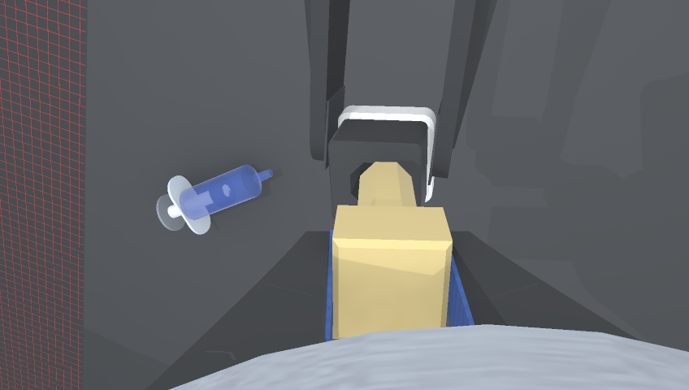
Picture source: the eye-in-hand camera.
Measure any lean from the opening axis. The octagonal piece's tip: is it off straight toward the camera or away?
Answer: Away, by 9°.
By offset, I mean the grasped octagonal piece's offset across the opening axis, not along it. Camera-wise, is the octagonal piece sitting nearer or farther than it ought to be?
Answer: nearer
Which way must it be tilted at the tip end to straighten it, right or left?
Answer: right
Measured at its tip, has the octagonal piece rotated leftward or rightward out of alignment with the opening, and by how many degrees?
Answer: Leftward, 7°
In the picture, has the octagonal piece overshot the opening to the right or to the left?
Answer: It has overshot to the right.
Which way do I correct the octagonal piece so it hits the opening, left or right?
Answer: left
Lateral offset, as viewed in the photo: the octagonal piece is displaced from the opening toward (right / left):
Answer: Right
